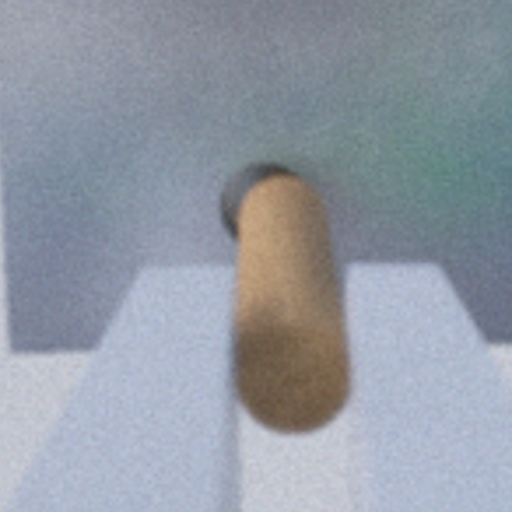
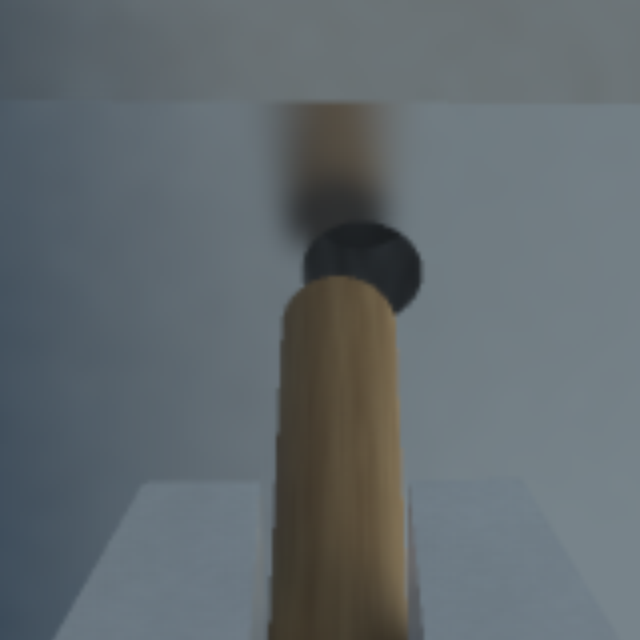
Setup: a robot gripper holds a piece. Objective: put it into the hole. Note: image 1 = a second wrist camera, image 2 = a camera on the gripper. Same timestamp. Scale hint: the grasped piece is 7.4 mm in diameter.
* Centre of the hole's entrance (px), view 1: (265, 208)
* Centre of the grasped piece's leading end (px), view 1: (284, 219)
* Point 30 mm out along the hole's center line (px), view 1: (261, 254)
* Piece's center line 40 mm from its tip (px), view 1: (293, 361)
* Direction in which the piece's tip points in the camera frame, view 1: [-0.12, -0.32, 0.94]
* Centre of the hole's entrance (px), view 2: (362, 273)
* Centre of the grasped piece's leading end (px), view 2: (339, 327)
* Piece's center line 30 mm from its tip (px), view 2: (338, 588)
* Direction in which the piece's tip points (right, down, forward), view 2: [-0.09, -0.58, 0.81]
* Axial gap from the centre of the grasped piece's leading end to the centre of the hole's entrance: 6.7 mm
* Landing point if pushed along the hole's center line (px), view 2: (337, 270)
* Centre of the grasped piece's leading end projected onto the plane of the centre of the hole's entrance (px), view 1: (284, 210)
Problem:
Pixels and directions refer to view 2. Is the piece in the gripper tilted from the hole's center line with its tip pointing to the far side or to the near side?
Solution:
Far side
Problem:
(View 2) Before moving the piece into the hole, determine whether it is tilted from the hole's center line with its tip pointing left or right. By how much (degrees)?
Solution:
Right, 1 degree
